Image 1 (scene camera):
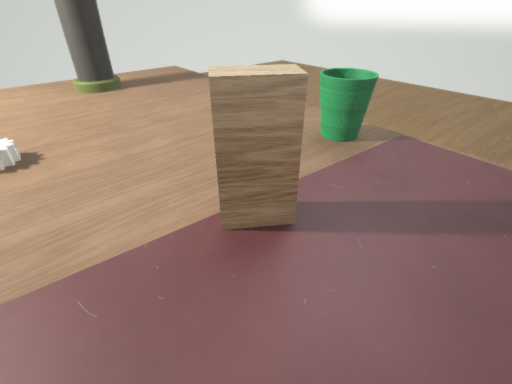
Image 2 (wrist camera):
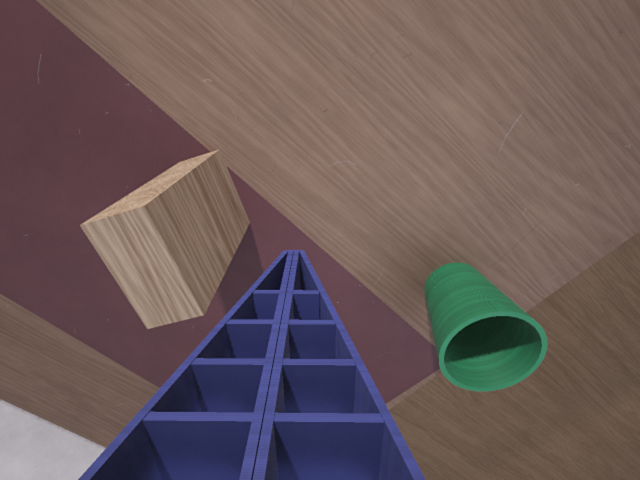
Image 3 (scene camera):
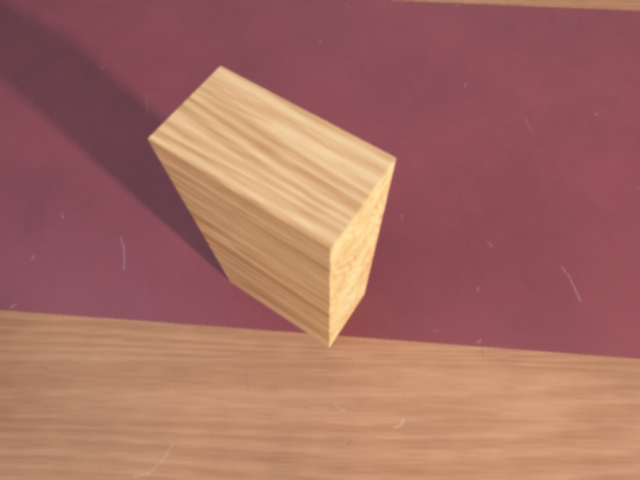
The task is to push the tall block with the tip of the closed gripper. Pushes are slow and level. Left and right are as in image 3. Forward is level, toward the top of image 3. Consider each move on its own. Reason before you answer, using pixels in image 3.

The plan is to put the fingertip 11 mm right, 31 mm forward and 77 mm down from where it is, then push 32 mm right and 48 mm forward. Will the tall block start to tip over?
Center of mass: (287, 239)
Path: (185, 315) to (292, 182)
The push is 83 mm up, and the edge of the base is 16 mm past the center of mass.
Tipping takes table friction over about 0.2, and most tables have more.
Answer: Yes.

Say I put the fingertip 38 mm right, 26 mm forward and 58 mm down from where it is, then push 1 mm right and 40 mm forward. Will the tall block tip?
Center of mass: (287, 239)
Path: (263, 314) to (275, 186)
The push is 102 mm up, and the edge of the base is 19 mm past the center of mass.
Tipping takes table friction over about 0.2, and most tables have more.
Answer: Yes
